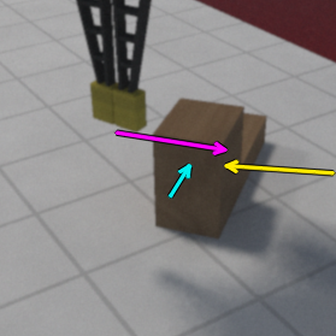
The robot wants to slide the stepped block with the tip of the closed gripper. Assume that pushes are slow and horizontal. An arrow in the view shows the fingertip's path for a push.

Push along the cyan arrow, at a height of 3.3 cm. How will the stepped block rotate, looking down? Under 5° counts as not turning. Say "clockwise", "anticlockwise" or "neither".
neither
